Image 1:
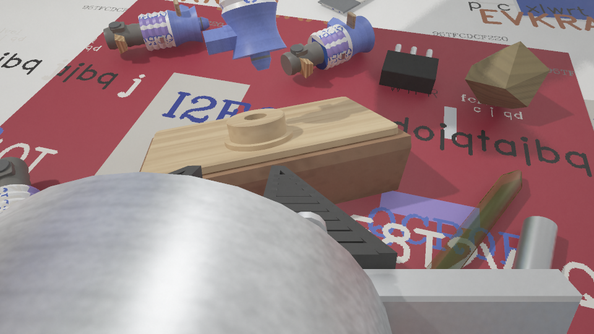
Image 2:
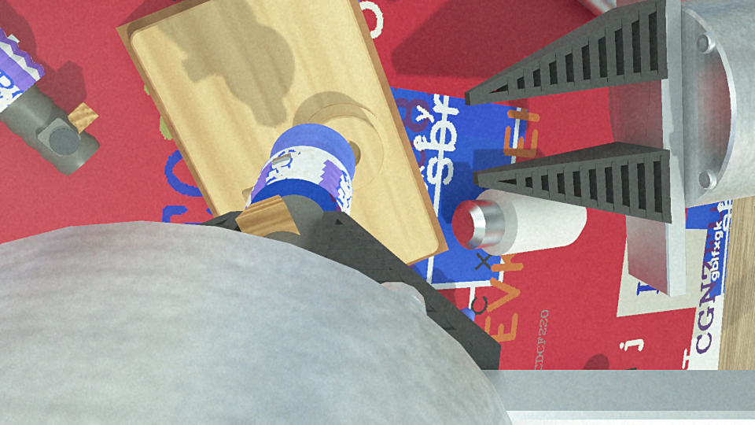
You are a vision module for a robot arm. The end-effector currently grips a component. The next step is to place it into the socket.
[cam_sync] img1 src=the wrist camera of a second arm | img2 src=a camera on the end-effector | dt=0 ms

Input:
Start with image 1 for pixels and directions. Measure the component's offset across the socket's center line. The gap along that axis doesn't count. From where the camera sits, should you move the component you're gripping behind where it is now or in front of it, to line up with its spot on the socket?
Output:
In front
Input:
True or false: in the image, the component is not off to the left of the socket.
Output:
True
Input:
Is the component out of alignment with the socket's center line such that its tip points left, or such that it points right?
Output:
right
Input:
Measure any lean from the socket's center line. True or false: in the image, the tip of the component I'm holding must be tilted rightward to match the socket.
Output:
False
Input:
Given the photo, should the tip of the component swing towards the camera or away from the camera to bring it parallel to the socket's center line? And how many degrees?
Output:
away, 8 degrees
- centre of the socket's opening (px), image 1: (255, 116)
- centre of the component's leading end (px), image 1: (263, 69)
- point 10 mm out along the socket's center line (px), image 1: (250, 87)
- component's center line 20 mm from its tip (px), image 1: (249, 9)
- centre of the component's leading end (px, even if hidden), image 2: (315, 156)
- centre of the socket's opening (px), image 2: (345, 155)
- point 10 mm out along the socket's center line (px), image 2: (348, 165)
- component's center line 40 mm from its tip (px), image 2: (291, 237)
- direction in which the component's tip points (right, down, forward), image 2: [0.00, -0.43, 0.90]
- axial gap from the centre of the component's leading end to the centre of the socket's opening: 14 mm
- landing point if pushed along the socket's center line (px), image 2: (314, 142)
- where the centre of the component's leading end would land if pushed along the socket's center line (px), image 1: (269, 109)
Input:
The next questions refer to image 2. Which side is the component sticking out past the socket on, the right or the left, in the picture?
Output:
left
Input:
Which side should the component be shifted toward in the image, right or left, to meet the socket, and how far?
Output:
Right, 8 mm
